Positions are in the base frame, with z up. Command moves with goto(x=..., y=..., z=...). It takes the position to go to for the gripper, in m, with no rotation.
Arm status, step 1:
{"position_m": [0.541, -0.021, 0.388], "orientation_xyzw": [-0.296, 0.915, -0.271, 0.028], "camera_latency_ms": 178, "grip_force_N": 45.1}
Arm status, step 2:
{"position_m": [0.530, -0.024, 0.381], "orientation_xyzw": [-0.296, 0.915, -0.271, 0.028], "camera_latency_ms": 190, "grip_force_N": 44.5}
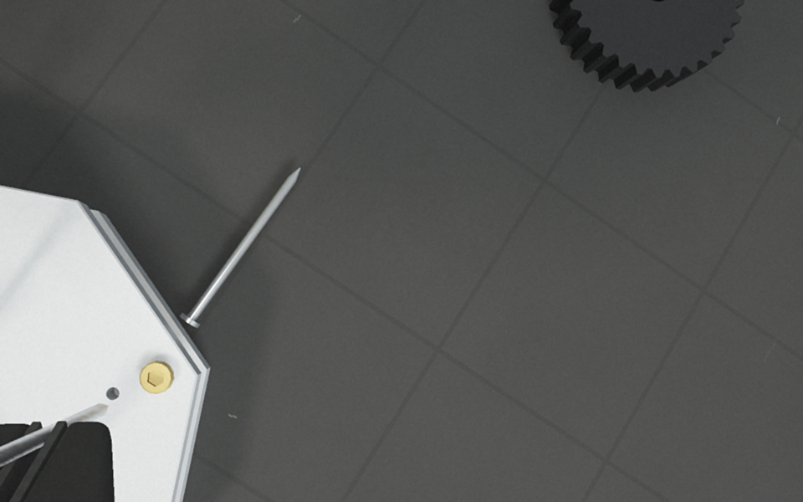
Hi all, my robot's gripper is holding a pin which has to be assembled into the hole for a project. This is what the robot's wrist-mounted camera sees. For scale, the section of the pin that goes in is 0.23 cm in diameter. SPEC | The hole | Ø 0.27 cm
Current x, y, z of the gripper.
[0.530, -0.024, 0.381]

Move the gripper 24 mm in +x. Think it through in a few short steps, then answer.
Now at [0.530, -0.024, 0.381]
Move by [0.024, 0.000, 0.000]
x: 0.530 + 0.024 = 0.554
y: -0.024 + 0.000 = -0.024
z: 0.381 + 0.000 = 0.381
Answer: goto(x=0.554, y=-0.024, z=0.381)
